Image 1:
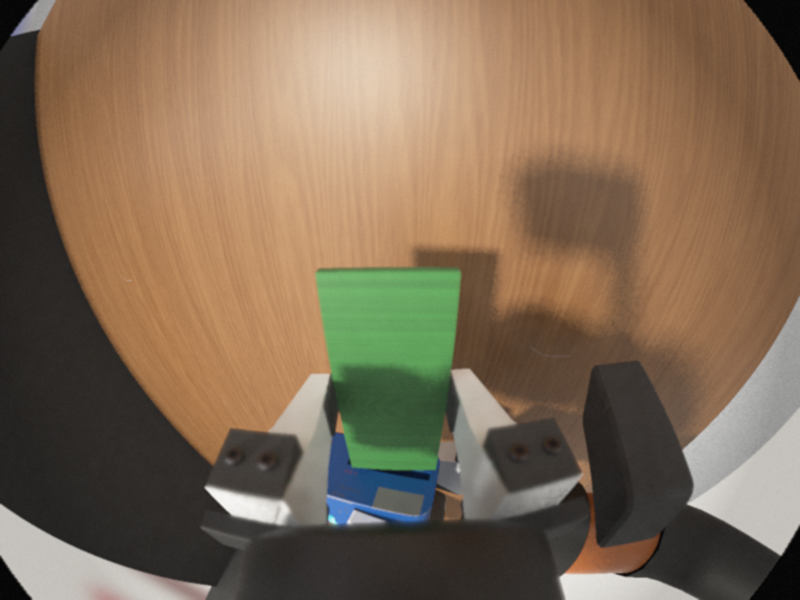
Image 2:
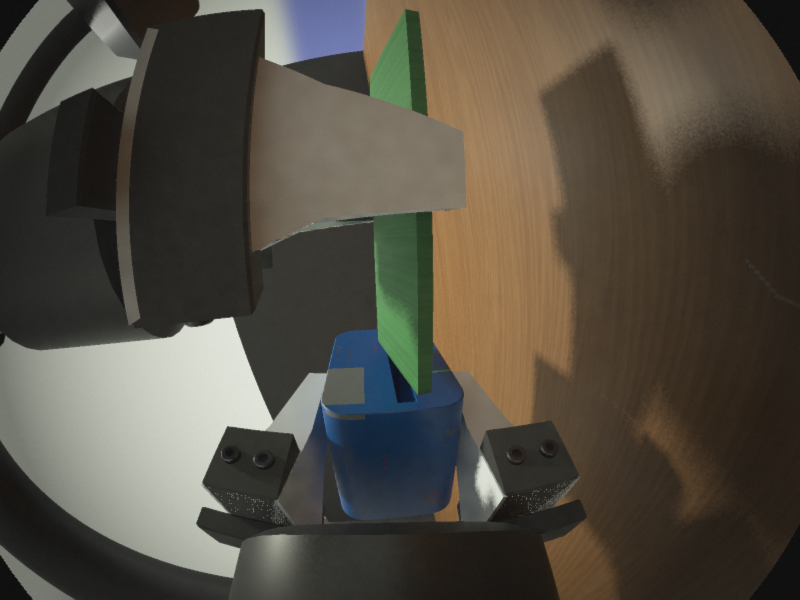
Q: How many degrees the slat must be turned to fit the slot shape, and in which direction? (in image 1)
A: 11° clockwise
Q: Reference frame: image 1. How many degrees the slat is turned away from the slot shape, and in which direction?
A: 11° counterclockwise
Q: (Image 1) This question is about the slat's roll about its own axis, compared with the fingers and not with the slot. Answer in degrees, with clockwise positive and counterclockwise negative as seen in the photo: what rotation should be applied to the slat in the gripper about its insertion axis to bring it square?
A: -5°
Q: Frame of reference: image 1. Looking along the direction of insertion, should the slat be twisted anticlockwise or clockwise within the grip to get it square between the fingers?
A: anticlockwise
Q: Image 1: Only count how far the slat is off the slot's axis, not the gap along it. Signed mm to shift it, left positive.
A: 3 mm
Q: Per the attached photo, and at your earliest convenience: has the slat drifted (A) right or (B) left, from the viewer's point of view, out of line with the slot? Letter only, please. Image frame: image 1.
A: A
